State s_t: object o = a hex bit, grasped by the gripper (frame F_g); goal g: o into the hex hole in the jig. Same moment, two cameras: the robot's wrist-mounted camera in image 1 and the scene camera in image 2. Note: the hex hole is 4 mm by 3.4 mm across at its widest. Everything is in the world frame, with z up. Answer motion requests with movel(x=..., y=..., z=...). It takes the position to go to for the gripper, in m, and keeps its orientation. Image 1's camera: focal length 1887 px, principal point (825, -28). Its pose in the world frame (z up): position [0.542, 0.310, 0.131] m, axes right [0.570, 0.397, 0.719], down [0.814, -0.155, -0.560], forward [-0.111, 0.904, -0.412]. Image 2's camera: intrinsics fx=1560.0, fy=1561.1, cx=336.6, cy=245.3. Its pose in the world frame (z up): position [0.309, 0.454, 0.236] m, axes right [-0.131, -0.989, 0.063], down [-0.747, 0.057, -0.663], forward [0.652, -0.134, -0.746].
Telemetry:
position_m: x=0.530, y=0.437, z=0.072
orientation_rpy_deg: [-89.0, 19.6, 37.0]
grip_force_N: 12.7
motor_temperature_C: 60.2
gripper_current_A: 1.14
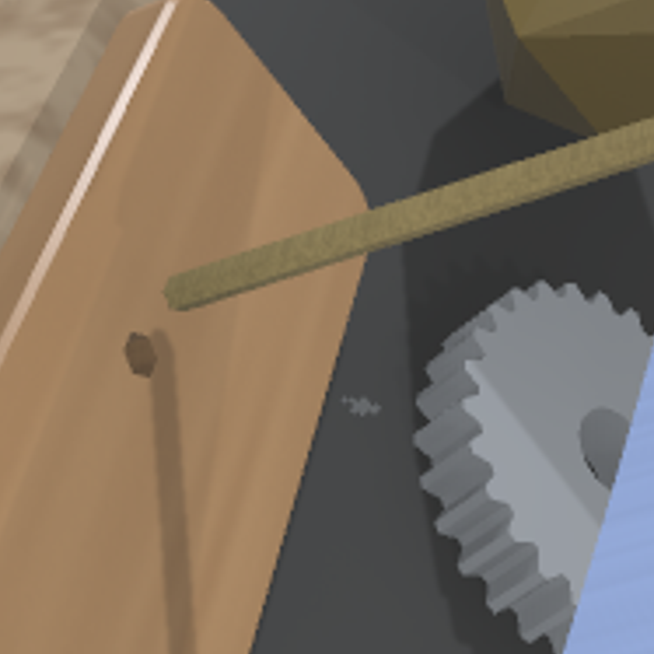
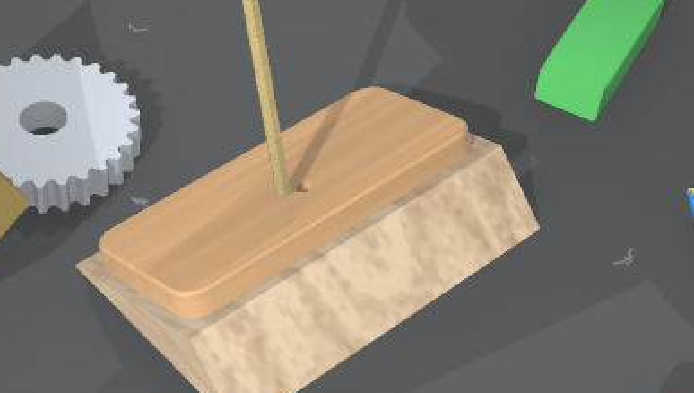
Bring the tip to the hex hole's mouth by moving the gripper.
movel(x=0.533, y=0.432, z=0.070)
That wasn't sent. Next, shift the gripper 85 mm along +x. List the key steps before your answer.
Now at x=0.530, y=0.437, z=0.072
Move by x=0.085, y=0.000, z=0.000
x: 0.530 + 0.085 = 0.615
y: 0.437 + 0.000 = 0.437
z: 0.072 + 0.000 = 0.072
Answer: movel(x=0.615, y=0.437, z=0.072)
